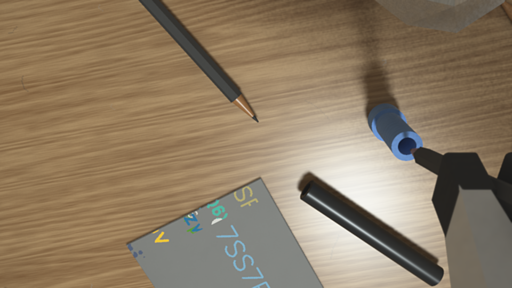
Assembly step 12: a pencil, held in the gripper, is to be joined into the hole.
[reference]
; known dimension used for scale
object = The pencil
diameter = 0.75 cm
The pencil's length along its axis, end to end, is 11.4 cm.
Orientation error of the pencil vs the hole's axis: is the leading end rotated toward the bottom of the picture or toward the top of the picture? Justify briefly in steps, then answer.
Leading end at (410,149)
50 mm back along its center line: (453,171)
If it were straight, that would be at (449,195)
The difference has a component of 23.4 px toward the top of the picture
At about 2.93 px/mm, that's 23.4 / 2.93 = 8.0 mm
Its tail end leans asin(8.0 / 50) = 9° that way, so its leading end points toward the bottom of the picture
Final answer: down
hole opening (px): (407,146)
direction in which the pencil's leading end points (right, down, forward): [0.02, -0.13, 0.99]
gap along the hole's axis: 5.3 mm
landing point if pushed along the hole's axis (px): (407,146)
